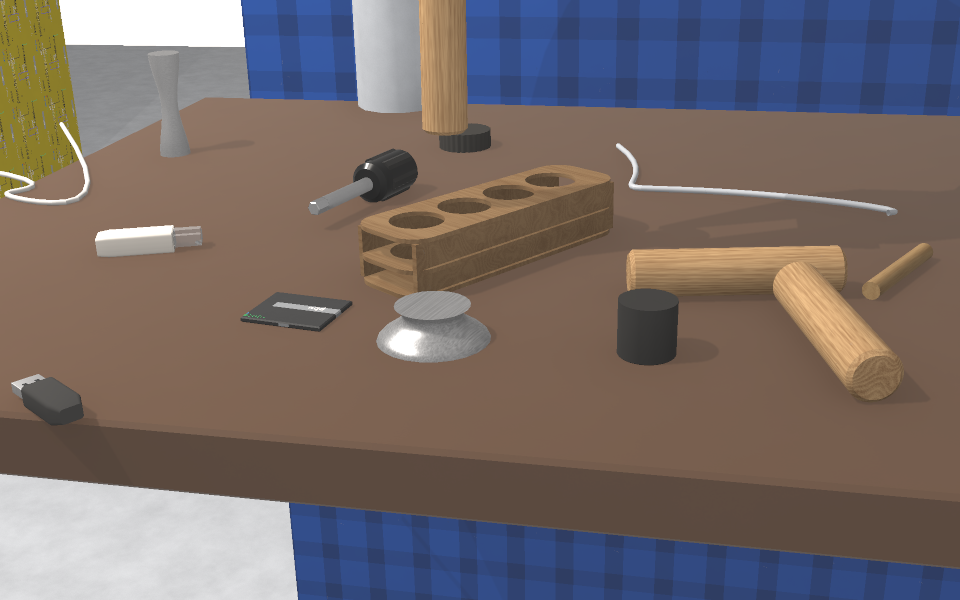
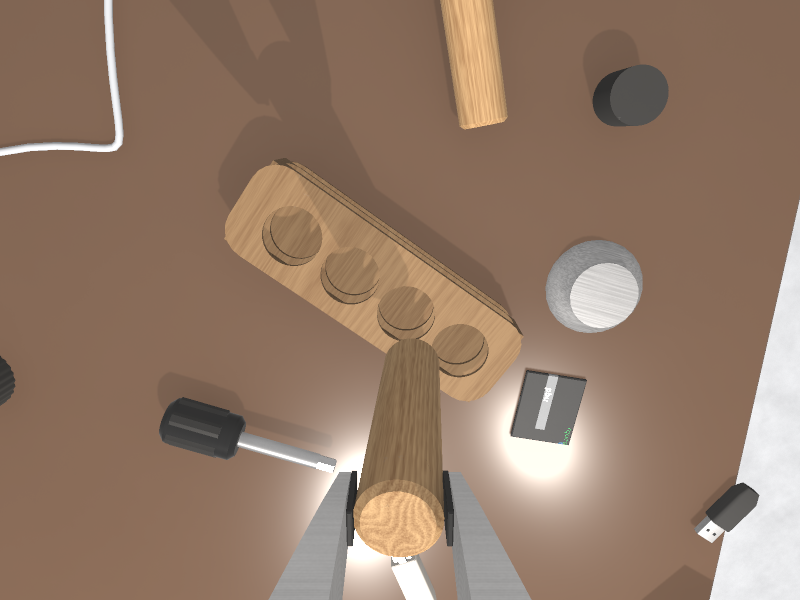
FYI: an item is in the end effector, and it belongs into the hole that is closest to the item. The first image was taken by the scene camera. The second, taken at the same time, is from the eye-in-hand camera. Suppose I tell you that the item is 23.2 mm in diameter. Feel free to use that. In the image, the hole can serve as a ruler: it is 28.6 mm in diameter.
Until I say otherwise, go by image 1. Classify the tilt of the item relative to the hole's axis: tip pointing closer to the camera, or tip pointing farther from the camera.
Closer
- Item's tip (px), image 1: (445, 131)
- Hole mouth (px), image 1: (464, 205)
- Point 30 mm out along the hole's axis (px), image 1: (463, 149)
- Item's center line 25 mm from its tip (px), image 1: (444, 82)
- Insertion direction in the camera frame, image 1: [0.02, 0.93, 0.37]
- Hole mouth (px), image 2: (405, 314)
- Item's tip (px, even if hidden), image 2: (412, 362)
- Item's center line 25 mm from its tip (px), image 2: (409, 387)
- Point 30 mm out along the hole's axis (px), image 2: (405, 335)
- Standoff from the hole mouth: 39.9 mm
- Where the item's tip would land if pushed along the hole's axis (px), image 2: (411, 330)
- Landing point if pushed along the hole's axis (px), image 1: (447, 206)
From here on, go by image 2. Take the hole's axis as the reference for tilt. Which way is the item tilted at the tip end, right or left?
Right
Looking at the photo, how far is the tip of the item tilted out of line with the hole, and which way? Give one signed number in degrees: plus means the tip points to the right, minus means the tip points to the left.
2°
